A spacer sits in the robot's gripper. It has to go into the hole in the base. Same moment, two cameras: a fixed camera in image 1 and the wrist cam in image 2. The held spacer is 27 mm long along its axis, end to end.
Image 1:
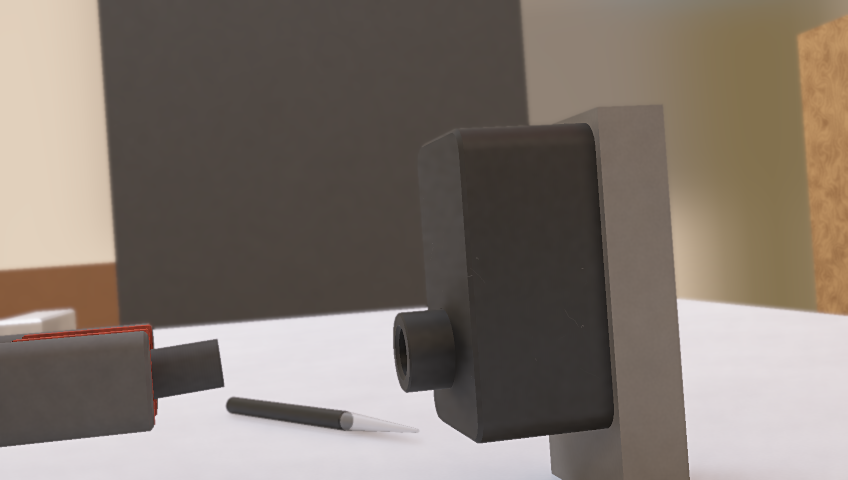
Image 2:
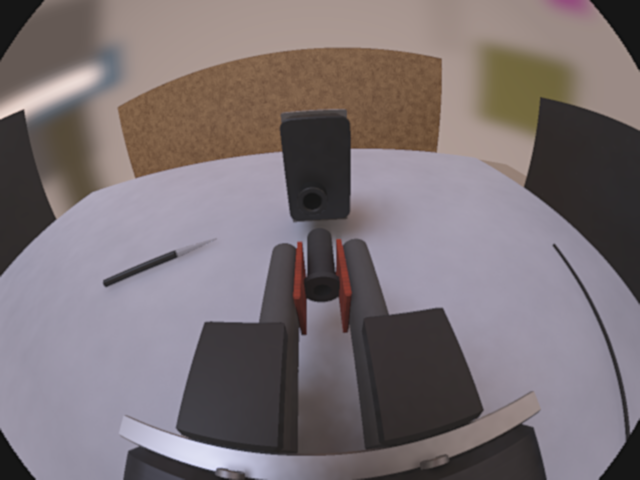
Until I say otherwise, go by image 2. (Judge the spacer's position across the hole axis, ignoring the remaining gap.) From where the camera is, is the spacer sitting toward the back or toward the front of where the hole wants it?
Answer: front

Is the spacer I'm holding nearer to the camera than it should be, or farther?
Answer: It's nearer than it should be.

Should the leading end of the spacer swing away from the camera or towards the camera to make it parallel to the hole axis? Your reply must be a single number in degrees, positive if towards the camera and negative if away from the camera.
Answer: -4.3

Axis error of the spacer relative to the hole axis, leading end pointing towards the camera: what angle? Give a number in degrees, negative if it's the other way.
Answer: 4.3
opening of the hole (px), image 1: [400, 352]
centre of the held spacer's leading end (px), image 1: [221, 362]
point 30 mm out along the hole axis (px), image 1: [261, 365]
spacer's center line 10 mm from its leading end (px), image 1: [171, 371]
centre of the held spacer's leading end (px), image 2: [319, 237]
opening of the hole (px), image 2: [312, 202]
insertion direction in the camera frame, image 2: [-0.03, -0.59, 0.81]
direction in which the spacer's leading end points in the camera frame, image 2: [-0.03, -0.65, 0.76]
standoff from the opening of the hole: 0.0382 m
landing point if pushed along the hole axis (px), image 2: [316, 199]
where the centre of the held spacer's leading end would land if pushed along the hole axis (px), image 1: [402, 345]
